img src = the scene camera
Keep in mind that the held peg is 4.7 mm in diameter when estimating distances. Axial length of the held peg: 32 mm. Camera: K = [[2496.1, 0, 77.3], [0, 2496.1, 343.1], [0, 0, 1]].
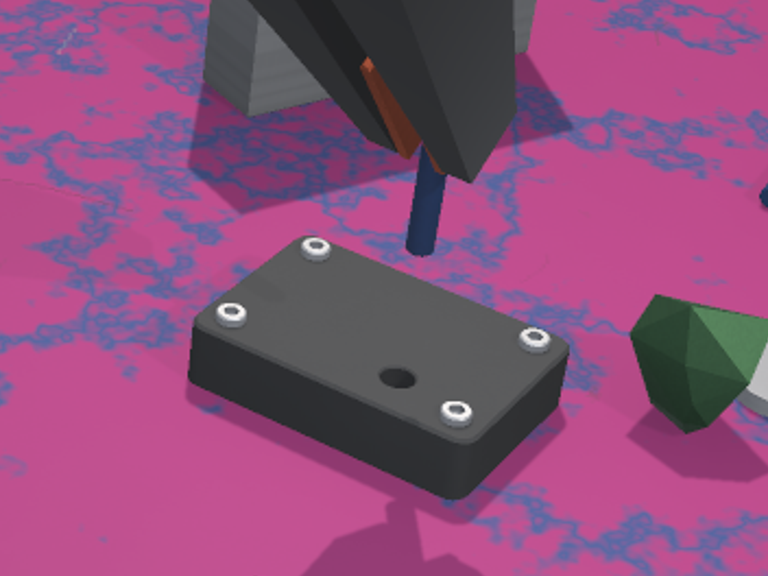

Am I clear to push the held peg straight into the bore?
Yes. It's lined up and straight, so guide it straight in.
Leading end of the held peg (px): [419, 250]
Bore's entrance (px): [397, 376]
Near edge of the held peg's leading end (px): [418, 257]
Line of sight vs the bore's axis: 56°
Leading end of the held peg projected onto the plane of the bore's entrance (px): [398, 375]
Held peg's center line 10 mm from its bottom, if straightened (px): [427, 196]
